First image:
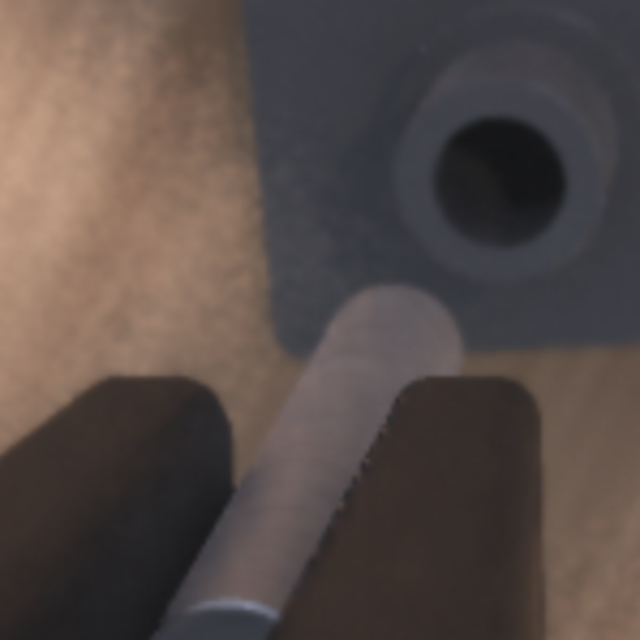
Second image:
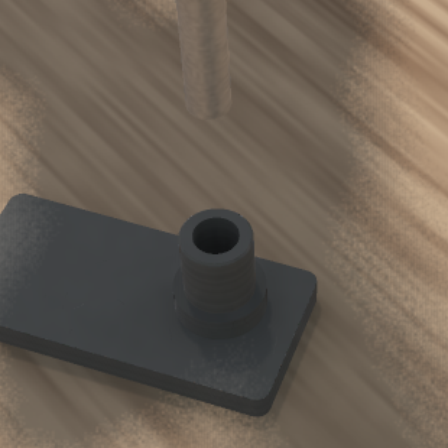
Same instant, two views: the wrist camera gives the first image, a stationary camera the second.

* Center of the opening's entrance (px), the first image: x=499, y=182
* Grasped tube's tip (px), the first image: x=394, y=351
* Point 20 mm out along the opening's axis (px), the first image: x=469, y=251
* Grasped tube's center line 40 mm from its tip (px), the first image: x=278, y=593
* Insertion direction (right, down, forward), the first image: [0.00, -0.26, 0.97]
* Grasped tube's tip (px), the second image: x=208, y=103
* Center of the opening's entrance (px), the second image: x=215, y=235
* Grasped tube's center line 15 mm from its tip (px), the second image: x=203, y=29
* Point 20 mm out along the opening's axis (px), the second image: x=209, y=157
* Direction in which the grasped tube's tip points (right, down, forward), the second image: [-0.03, 0.62, 0.79]
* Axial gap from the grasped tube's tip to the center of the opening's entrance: 35.5 mm
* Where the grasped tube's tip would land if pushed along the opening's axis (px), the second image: x=220, y=248
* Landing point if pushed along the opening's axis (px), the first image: x=460, y=213

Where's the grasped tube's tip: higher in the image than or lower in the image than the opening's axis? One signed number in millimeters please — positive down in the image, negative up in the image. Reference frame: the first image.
1.9

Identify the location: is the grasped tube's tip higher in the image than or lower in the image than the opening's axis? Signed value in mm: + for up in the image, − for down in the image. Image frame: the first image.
-1.9
